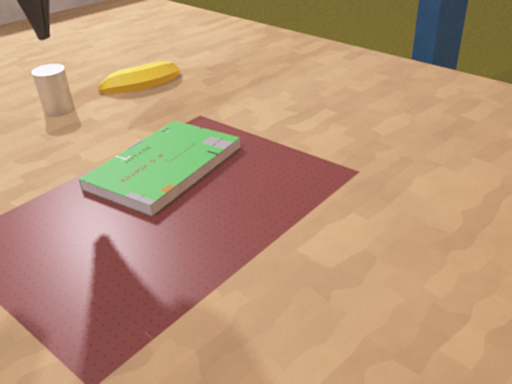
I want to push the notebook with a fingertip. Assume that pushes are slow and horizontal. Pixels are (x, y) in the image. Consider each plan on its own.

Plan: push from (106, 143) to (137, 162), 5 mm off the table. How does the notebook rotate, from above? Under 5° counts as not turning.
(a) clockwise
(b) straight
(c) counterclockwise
c

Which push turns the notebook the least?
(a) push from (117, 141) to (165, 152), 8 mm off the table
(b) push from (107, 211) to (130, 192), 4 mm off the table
(b)

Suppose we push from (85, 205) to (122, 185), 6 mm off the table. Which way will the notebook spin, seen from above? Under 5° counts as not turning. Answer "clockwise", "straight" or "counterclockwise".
straight
